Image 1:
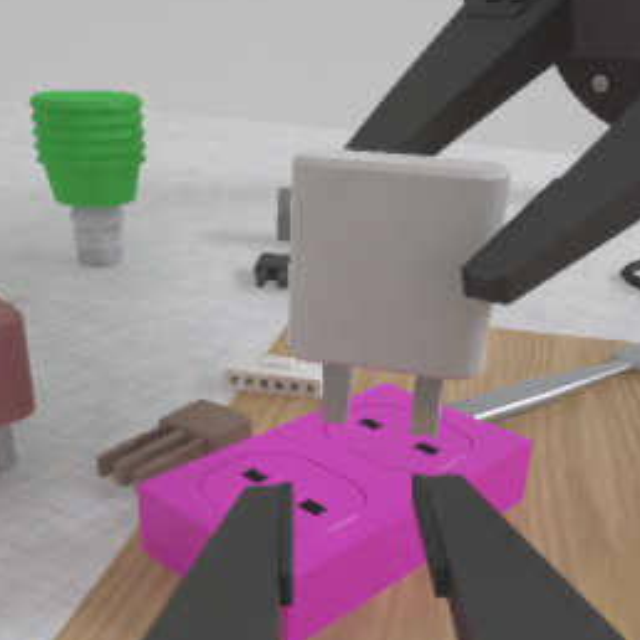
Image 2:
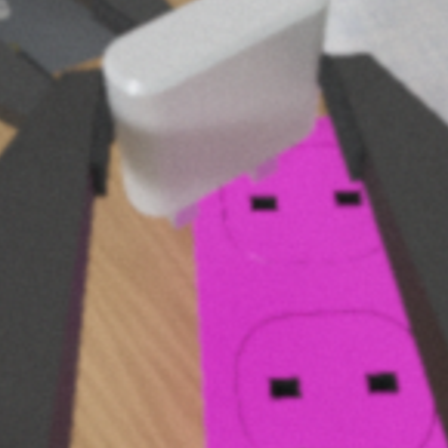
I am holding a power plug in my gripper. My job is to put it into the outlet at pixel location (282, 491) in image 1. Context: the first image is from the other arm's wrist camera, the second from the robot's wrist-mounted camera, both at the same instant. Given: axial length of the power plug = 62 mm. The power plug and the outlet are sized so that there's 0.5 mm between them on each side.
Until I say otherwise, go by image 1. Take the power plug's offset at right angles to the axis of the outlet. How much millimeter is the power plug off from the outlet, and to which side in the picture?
24 mm to the right

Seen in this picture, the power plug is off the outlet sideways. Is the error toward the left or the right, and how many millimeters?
Toward the right, 24 mm

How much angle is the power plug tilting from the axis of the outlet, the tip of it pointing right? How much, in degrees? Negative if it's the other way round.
0

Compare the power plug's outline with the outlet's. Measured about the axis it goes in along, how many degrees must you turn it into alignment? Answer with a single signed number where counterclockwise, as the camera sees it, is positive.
-30 degrees

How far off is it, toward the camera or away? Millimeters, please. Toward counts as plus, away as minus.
+7 mm

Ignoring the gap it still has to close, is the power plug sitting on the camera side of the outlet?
Yes

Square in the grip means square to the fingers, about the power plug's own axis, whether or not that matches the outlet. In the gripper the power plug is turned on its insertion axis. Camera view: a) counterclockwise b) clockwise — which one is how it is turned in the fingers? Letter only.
a

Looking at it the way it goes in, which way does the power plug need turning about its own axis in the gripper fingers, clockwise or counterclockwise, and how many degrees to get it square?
30° clockwise
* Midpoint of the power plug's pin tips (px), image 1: [378, 427]
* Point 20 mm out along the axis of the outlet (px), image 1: [283, 423]
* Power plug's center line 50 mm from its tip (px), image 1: [395, 219]
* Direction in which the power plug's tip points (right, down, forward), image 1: [-0.03, 0.87, 0.49]
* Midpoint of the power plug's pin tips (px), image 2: [222, 195]
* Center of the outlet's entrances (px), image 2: [306, 200]
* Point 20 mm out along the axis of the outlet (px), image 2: [311, 159]
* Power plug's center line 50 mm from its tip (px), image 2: [221, 61]
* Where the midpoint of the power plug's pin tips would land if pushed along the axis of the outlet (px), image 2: [223, 242]
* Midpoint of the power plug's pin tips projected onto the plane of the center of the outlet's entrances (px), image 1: [372, 509]
